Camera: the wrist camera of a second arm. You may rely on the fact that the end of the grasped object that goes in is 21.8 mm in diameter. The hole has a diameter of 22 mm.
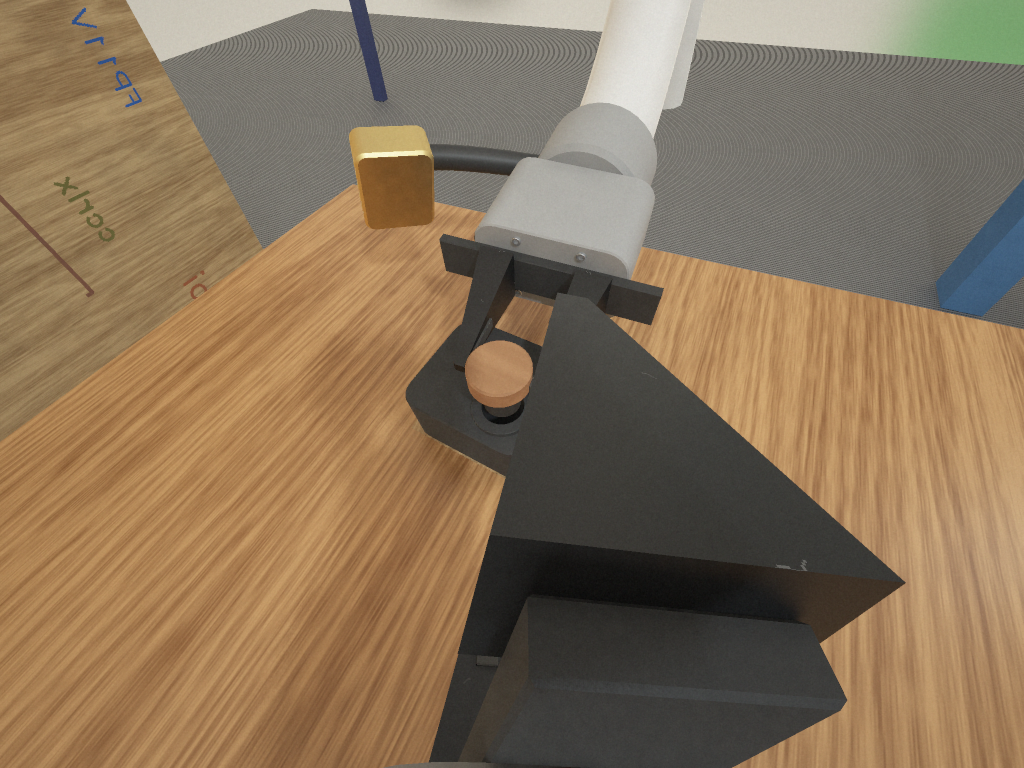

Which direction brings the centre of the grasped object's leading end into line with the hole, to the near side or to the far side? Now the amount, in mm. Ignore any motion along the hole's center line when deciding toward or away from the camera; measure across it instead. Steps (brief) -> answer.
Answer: Leading end at (502, 400), hole at (502, 405)
Gap along the axis ≈ 3.6 mm
Pushed straight in, it lands at (503, 404)
Its miss has a component of 1.3 px to the far side
Scale that way ≈ 1.66 px/mm
Offset = 1.3 / 1.66 = 0.8 mm
Final answer: near side, 0.8 mm
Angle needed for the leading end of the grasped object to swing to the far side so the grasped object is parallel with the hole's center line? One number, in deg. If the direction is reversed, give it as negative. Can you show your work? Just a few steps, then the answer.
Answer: If it were straight, the grasped object would be seen about 33° from end-on
It's seen about 30° from end-on
Its back end leans 33 - 30 = 3° to the near side, so its leading end points to the far side
Final answer: -3
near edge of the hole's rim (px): (507, 423)
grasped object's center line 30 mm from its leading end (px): (498, 367)
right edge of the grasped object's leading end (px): (520, 396)
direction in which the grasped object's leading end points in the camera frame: [0.02, 0.51, 0.86]
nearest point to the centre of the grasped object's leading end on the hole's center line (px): (502, 401)
